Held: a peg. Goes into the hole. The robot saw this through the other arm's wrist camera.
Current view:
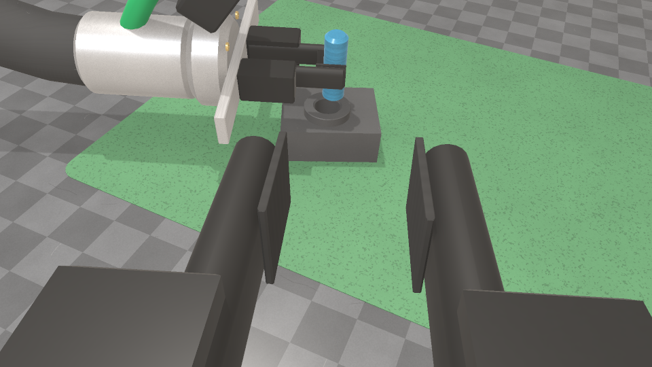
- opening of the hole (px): (327, 105)
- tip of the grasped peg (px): (332, 96)
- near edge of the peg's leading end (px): (332, 101)
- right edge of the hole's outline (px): (340, 106)
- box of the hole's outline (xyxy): [314, 97, 340, 113]
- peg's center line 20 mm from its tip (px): (334, 71)
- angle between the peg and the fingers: 90 degrees
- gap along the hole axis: 0.004 m
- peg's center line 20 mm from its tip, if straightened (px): (334, 70)
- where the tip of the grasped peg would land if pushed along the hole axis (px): (332, 100)
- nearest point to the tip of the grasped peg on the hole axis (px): (327, 100)
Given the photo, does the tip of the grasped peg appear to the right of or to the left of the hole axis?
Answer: right
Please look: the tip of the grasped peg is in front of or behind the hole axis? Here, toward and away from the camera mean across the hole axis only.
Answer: behind
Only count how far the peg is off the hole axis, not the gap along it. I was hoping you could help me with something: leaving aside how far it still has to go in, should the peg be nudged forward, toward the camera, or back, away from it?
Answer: forward
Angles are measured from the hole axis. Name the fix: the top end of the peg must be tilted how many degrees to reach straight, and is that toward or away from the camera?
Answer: 5 degrees away from the camera
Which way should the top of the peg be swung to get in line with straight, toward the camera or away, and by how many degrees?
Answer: Away from the camera, 5°
